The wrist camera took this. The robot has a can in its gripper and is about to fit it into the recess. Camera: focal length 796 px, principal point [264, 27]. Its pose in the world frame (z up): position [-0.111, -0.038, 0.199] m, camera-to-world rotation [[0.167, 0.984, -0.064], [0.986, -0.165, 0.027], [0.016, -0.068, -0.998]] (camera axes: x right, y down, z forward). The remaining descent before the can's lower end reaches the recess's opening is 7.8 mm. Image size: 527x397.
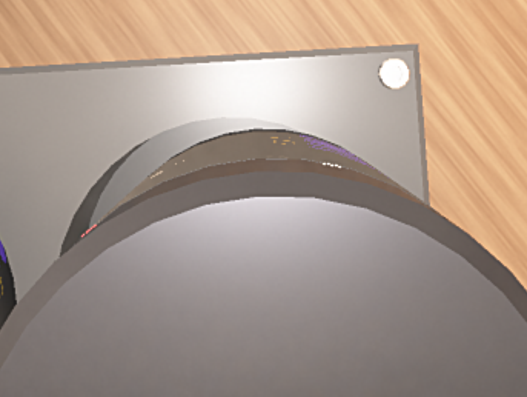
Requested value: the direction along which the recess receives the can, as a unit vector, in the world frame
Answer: [0.00, 0.00, -1.00]

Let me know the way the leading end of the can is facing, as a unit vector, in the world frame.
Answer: [0.00, 0.00, -1.00]

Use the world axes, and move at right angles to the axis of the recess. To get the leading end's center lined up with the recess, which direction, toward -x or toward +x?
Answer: +x

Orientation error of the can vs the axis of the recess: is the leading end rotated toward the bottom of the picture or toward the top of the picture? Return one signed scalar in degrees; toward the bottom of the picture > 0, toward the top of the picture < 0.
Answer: 0

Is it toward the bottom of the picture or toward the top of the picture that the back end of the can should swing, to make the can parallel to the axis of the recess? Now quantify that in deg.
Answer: 0°

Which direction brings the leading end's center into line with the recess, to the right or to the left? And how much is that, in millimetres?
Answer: Left, 6.1 mm

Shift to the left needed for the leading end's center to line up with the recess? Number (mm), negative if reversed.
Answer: 6.1

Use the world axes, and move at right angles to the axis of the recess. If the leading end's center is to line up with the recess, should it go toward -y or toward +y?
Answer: -y

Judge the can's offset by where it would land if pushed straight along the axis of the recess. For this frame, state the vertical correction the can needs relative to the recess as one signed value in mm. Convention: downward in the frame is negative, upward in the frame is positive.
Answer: -1.8 mm

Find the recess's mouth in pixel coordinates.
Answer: [231, 295]

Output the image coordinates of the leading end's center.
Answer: [265, 296]

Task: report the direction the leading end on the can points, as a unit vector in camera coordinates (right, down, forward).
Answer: [-0.02, 0.07, 1.00]

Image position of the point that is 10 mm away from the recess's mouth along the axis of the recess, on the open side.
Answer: [230, 311]

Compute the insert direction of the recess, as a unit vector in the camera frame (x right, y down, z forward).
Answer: [-0.02, 0.07, 1.00]

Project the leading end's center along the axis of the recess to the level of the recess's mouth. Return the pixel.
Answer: [264, 285]

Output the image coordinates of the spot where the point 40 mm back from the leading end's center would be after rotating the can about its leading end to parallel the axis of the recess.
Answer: [270, 382]
